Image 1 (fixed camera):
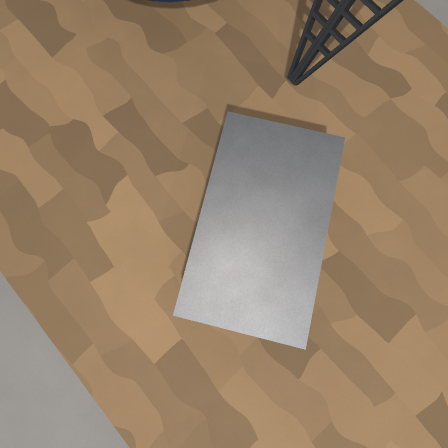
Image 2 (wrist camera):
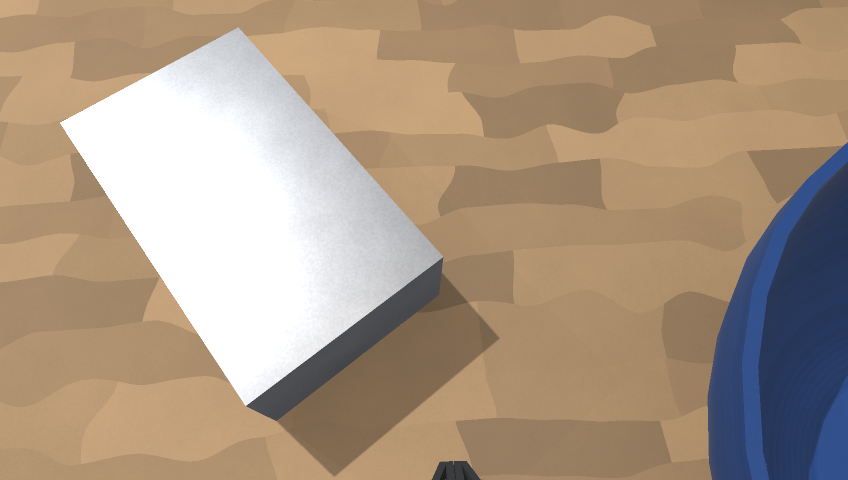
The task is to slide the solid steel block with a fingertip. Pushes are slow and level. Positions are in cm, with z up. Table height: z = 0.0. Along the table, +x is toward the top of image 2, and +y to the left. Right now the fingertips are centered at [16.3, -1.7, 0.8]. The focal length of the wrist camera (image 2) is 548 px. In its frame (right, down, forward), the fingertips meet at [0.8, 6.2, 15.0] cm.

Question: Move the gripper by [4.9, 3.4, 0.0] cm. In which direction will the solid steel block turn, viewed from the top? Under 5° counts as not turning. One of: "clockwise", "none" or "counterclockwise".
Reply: none

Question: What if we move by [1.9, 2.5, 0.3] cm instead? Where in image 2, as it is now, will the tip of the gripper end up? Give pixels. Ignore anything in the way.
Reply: [365, 395]
